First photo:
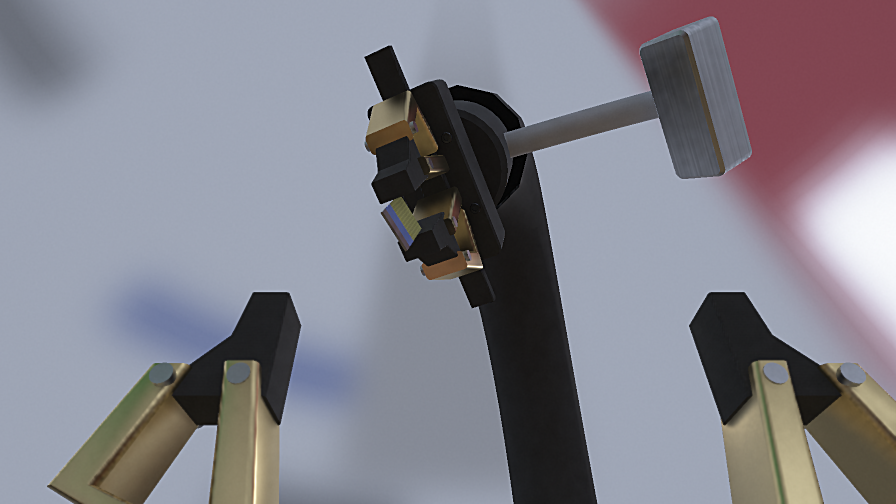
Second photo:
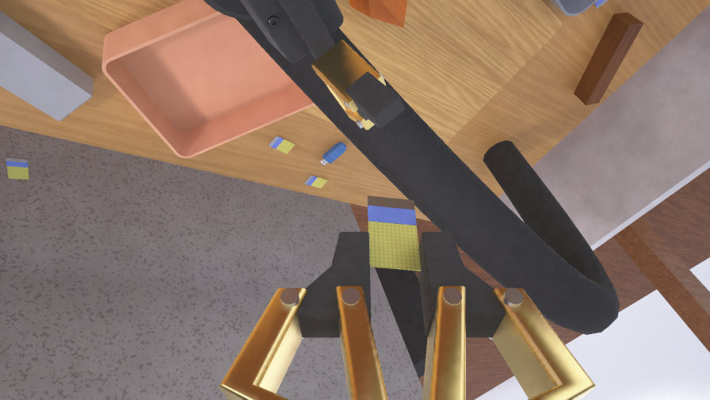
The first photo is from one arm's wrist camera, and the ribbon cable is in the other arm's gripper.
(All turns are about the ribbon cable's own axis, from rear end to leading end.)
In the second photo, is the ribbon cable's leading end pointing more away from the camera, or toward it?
Away

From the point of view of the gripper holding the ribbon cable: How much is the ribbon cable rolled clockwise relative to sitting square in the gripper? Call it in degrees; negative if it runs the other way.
9

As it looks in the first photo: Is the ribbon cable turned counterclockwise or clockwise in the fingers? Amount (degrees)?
Counterclockwise, 9°

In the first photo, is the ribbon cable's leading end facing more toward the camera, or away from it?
Toward

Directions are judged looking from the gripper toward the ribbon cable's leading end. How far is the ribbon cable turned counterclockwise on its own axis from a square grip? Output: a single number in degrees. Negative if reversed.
-9

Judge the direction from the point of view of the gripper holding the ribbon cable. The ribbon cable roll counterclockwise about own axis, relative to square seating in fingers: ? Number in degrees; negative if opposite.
-9
